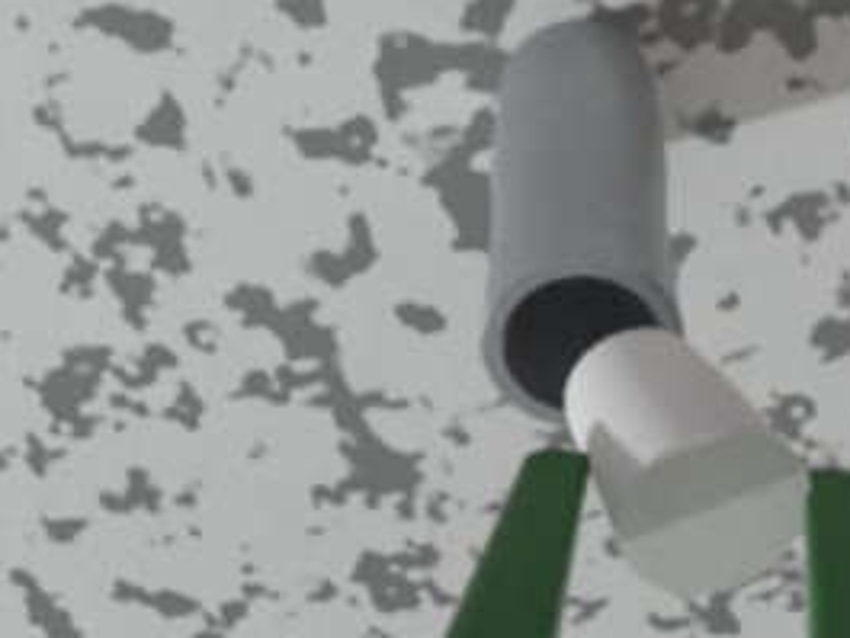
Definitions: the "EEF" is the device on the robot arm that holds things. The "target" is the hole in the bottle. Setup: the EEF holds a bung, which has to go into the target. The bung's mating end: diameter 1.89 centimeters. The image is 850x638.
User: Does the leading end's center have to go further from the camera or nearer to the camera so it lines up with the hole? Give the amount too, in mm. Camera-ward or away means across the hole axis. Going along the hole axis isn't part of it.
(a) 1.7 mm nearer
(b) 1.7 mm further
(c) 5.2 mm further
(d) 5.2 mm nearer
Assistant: a
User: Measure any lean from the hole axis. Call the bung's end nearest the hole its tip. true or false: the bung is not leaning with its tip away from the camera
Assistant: false
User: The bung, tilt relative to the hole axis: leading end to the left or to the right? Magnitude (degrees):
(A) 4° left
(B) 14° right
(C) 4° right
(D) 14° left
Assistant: D
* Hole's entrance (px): [582, 346]
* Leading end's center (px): [637, 393]
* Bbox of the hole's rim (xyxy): [501, 275, 663, 413]
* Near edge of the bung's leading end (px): [633, 329]
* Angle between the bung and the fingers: 21°
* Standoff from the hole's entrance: 8.9 mm
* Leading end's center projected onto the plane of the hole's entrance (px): [634, 356]
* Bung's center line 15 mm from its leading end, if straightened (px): [644, 464]
